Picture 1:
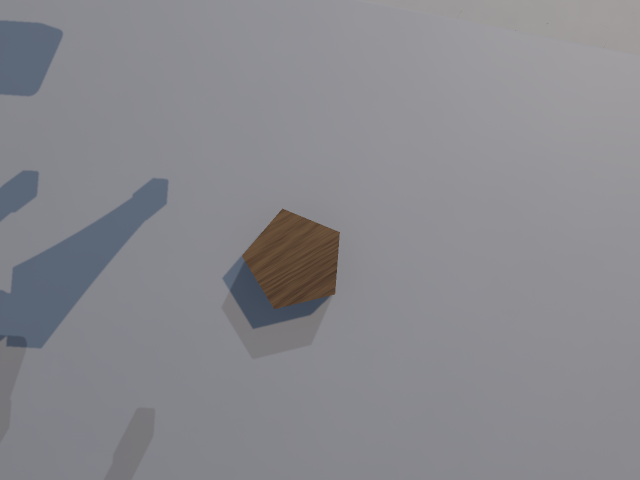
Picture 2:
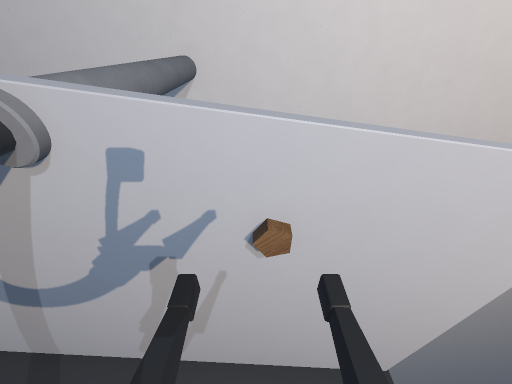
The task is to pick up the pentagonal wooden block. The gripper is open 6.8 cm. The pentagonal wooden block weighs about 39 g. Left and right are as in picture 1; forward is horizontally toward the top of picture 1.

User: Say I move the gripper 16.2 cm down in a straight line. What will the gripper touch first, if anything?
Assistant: Nothing
